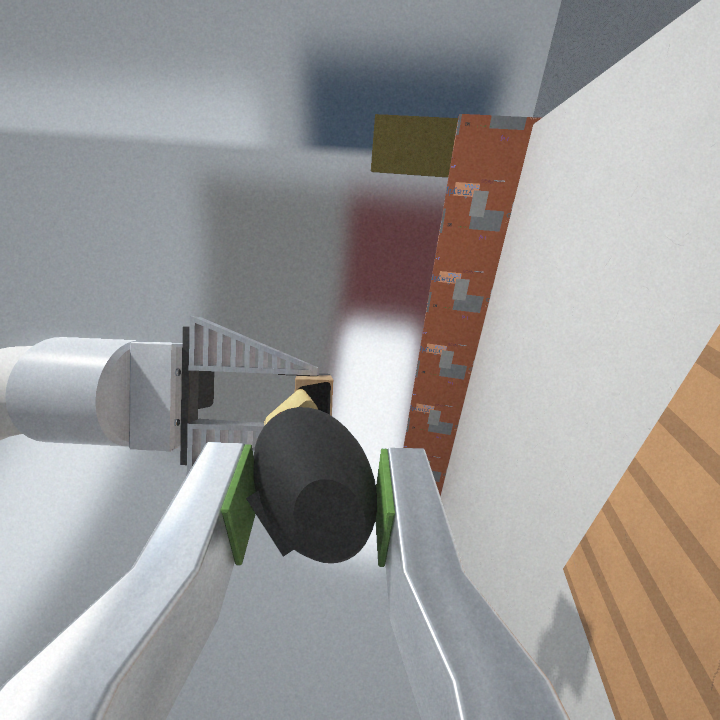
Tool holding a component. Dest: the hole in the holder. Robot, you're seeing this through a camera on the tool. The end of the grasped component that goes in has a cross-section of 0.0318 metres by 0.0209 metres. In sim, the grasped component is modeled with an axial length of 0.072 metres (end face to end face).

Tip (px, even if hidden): [299, 431]
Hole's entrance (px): [313, 406]
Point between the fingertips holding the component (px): [317, 473]
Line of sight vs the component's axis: 16°
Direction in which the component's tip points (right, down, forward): [-0.27, -0.05, 0.96]
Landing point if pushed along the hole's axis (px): [303, 401]
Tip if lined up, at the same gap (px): [314, 438]
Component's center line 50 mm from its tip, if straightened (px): [292, 479]

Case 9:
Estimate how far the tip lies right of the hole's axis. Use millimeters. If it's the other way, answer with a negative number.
-6.4

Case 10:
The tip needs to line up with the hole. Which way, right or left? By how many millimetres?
Right, 6.4 mm

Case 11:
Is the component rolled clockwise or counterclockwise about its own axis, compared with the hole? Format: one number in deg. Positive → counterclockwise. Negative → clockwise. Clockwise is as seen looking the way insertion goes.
30

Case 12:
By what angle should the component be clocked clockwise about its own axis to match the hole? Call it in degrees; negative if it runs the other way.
30

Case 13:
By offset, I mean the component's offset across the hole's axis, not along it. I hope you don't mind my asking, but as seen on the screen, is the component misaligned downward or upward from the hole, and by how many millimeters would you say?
Upward, 3.3 mm

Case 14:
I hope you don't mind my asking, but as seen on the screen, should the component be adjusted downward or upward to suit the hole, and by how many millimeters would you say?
Downward, 3.3 mm

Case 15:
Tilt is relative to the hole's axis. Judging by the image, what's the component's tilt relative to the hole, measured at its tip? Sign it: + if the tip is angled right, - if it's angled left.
-7°

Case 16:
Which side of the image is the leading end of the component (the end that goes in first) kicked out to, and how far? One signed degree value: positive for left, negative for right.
7°
